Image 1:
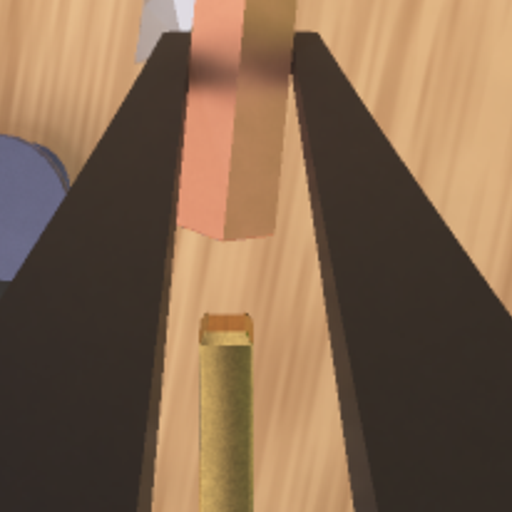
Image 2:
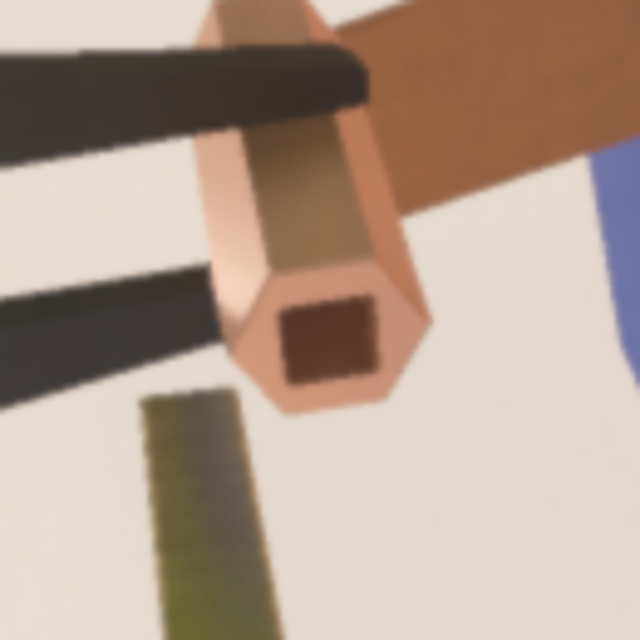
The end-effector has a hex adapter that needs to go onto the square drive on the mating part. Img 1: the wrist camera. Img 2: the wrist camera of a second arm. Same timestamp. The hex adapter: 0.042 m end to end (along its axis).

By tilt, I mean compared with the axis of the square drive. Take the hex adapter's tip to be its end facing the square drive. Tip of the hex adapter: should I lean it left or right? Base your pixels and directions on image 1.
Right.

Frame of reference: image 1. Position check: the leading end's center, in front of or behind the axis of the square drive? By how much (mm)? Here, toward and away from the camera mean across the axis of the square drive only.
behind, 10 mm

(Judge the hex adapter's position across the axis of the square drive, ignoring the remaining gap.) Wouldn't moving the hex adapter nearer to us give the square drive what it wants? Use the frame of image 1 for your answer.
Yes

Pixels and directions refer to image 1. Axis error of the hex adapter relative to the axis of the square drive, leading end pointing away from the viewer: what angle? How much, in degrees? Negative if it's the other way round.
-0.3
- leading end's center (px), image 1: x=226, y=220
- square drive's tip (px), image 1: x=226, y=322
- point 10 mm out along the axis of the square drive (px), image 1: x=226, y=240
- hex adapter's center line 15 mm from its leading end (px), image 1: x=237, y=104
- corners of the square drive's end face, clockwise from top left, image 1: x=204, y=311, x=248, y=311, x=249, y=333, x=203, y=333
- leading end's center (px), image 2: x=329, y=341
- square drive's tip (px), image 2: x=190, y=423
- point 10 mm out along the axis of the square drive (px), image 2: x=179, y=345
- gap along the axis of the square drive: 8 mm
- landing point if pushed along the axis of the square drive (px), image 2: x=348, y=406
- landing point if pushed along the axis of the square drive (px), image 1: x=226, y=282

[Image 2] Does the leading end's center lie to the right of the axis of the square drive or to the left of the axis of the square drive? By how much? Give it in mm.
right, 10 mm

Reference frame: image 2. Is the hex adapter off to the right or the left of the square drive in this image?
The right
